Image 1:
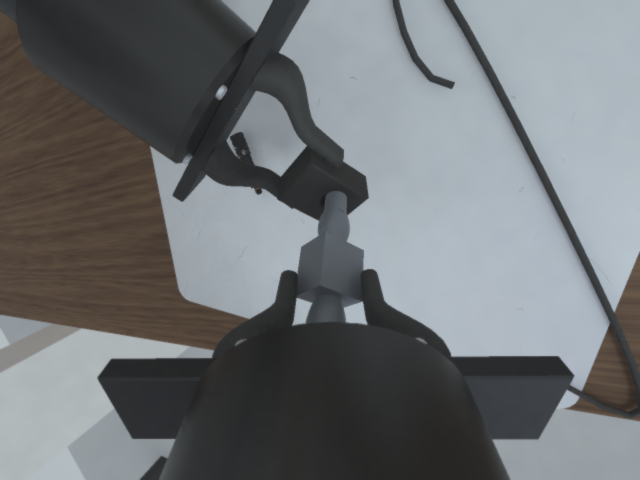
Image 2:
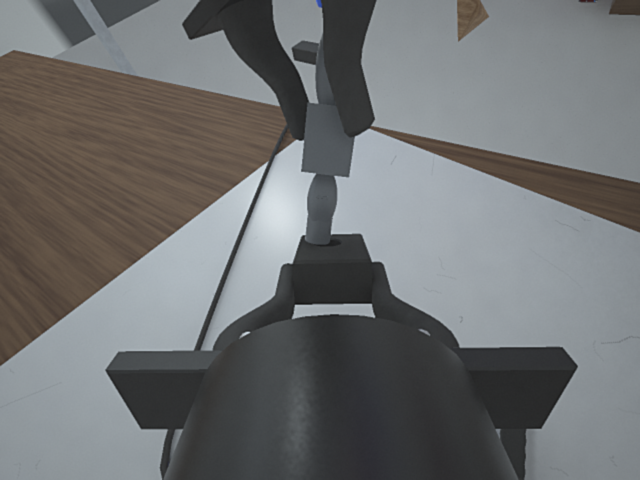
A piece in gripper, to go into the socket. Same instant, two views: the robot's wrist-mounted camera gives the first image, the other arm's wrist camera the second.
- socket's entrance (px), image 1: (331, 202)
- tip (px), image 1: (336, 197)
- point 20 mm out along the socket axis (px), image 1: (332, 236)
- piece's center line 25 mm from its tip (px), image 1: (332, 245)
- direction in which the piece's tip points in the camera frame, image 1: [0.09, -0.85, 0.52]
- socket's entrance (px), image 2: (327, 242)
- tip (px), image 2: (317, 240)
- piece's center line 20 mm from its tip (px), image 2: (323, 189)
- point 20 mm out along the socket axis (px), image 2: (326, 190)
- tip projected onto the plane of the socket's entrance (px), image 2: (317, 242)
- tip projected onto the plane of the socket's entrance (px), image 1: (336, 196)
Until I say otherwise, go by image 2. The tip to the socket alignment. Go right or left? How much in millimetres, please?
4 mm right
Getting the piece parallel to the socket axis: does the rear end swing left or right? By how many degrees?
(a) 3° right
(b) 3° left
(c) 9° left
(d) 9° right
c
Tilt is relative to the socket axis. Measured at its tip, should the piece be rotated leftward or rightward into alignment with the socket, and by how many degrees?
Rightward, 9°
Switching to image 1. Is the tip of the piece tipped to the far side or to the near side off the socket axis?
near side
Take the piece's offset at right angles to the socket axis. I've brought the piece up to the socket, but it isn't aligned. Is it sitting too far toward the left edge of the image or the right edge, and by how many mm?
The right edge, 2 mm
